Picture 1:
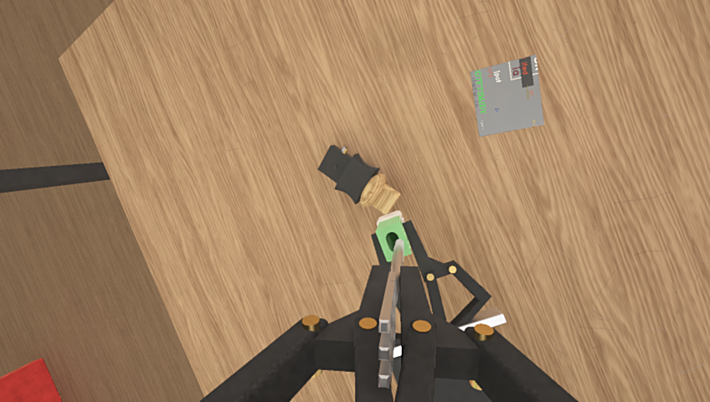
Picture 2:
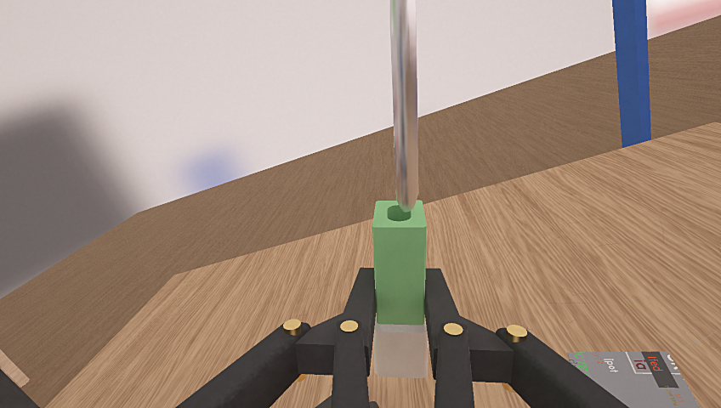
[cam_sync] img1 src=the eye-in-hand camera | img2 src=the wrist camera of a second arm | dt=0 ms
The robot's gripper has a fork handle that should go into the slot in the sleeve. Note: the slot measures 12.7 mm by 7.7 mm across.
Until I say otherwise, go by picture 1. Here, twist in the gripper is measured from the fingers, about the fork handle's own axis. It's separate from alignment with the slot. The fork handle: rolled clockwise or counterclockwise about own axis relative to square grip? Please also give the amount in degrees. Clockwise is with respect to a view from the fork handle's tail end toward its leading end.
0°

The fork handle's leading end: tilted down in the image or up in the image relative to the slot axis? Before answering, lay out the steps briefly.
Leading end at (399, 246)
50 mm back along its center line: (397, 265)
If it were straight, that would be at (400, 268)
The difference has a component of 3.3 px up in the image
At about 2.2 px/mm, that's 3.3 / 2.2 = 1.5 mm
Its tail end leans asin(1.5 / 50) = 2° that way, so its leading end points down in the image
=> Down

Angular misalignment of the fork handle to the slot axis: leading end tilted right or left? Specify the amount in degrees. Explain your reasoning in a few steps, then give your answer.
Leading end at (399, 246)
50 mm back along its center line: (397, 265)
If it were straight, that would be at (400, 268)
The difference has a component of 3.7 px left
At about 2.25 px/mm, that's 3.7 / 2.25 = 1.6 mm
Its tail end leans asin(1.6 / 50) = 2° that way, so its leading end points right
=> Right, 2°

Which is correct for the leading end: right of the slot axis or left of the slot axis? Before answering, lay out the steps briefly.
Leading end at (399, 246), slot at (393, 242)
Gap along the axis ≈ 2.9 mm
Pushed straight in, it lands at (399, 245)
Its miss has a component of 6.2 px right
Scale that way ≈ 1.67 px/mm
Offset = 6.2 / 1.67 = 3.7 mm
=> Right

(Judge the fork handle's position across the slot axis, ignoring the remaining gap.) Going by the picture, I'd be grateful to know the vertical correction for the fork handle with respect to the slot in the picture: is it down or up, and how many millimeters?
Up, 2.0 mm

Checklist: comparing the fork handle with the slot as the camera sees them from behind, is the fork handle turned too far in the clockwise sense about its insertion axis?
Yes

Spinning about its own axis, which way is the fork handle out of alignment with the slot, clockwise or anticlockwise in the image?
It's out clockwise.
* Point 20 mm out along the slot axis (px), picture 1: (393, 248)
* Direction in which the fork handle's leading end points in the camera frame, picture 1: [0.15, -0.03, 0.99]
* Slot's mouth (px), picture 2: (398, 212)
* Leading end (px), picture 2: (407, 208)
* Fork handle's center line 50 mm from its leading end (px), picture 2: (403, 26)
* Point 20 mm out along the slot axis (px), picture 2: (398, 151)
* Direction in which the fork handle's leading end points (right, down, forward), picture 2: [0.07, 0.94, 0.34]
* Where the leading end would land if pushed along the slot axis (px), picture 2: (407, 216)

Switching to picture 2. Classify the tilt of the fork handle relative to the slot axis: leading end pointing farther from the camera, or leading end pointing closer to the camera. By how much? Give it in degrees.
Closer, 2°

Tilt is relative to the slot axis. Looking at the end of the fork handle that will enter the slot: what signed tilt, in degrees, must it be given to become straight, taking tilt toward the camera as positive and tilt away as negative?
-2°

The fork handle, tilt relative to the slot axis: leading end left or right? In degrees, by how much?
Right, 1°

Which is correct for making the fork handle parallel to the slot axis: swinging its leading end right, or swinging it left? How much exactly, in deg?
Left, 1°

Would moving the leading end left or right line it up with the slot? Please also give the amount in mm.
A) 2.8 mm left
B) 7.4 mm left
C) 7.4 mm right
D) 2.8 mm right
A
